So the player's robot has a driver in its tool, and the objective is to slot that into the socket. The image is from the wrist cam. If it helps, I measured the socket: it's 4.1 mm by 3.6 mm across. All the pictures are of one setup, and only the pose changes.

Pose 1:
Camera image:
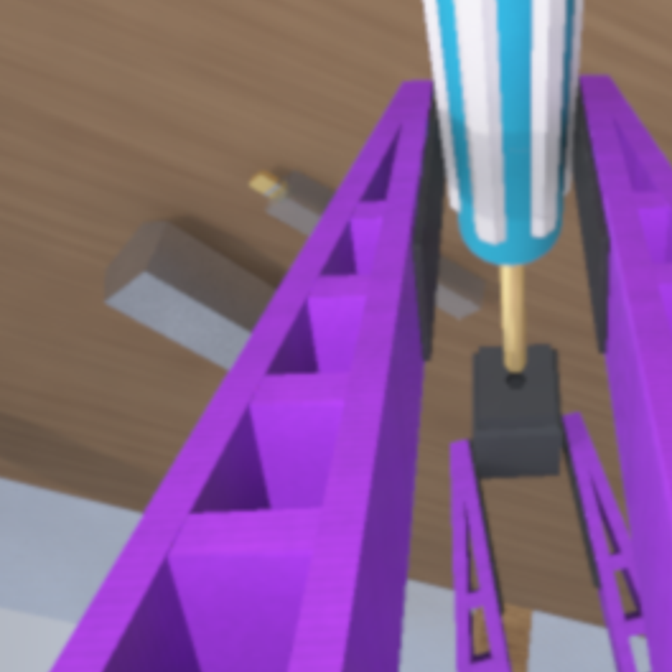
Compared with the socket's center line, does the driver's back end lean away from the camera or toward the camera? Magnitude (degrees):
0°
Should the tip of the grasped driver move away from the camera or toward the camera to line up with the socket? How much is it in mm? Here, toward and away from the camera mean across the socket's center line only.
0.0 mm
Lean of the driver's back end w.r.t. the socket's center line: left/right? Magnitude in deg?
0°
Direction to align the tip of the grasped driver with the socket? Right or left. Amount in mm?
0.0 mm
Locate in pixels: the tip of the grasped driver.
(515,363)

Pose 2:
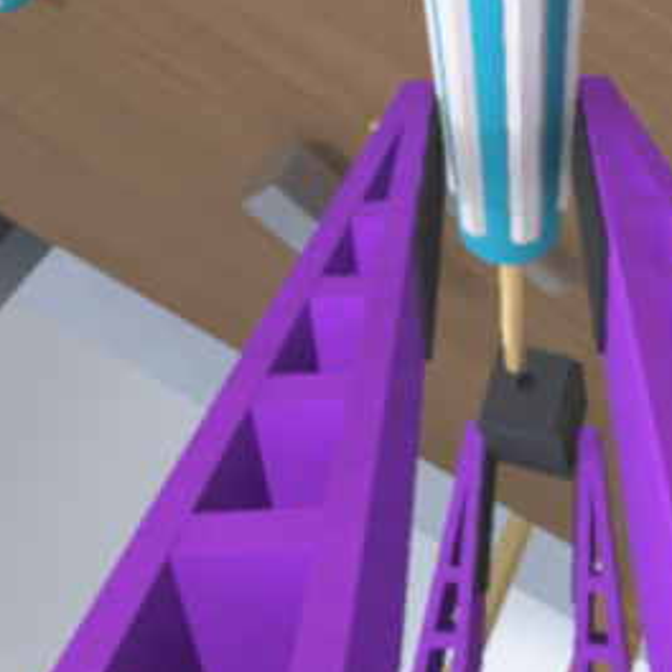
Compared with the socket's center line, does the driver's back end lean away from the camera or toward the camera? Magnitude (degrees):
away, 1°
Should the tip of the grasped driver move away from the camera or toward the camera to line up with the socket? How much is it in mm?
toward, 0.6 mm
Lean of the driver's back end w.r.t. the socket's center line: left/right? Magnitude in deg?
right, 6°
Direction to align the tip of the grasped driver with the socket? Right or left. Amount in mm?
right, 0.9 mm
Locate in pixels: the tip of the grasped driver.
(515,363)

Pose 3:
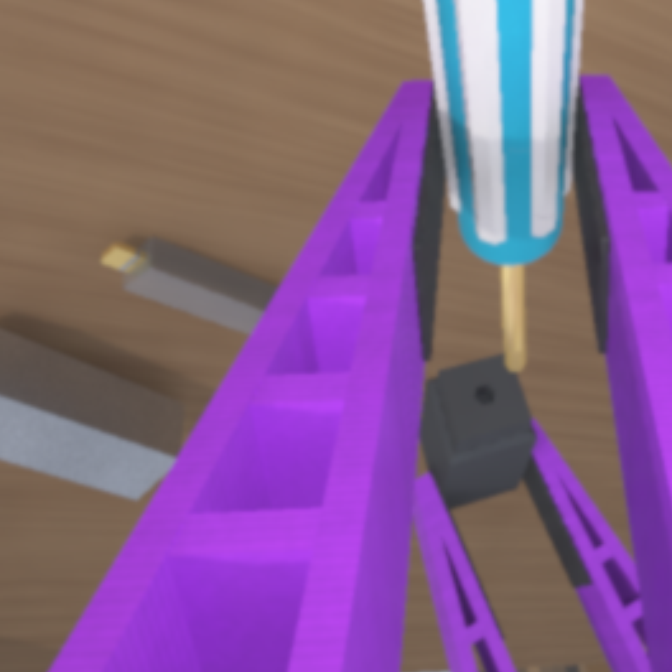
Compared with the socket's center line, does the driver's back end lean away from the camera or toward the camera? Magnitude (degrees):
toward, 6°
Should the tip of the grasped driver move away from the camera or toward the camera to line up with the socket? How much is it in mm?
toward, 3.9 mm
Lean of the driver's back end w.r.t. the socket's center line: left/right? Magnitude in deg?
left, 7°
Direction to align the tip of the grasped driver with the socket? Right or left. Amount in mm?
left, 3.8 mm
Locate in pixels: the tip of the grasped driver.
(515,363)

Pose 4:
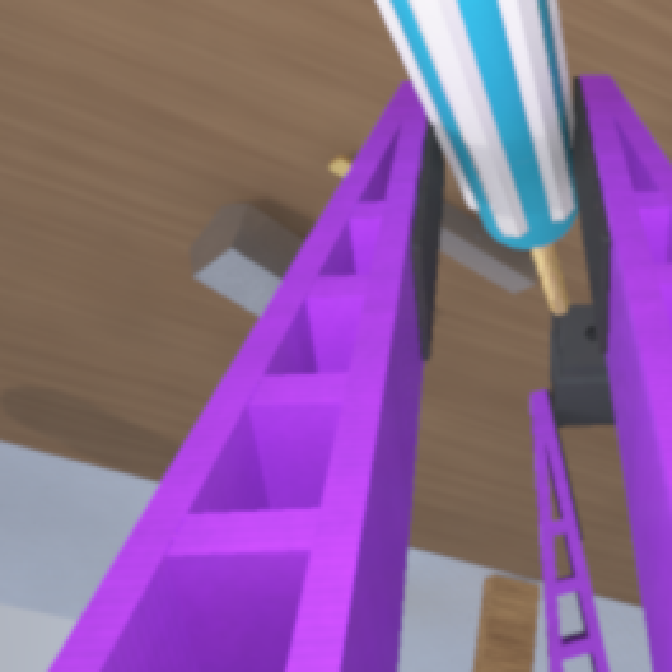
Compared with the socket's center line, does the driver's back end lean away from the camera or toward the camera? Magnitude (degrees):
toward, 9°
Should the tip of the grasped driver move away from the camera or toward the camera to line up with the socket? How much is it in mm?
away, 6.3 mm
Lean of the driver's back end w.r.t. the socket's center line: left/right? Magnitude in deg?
left, 5°
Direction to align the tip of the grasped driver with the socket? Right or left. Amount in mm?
right, 7.3 mm
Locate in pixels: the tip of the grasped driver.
(559,306)
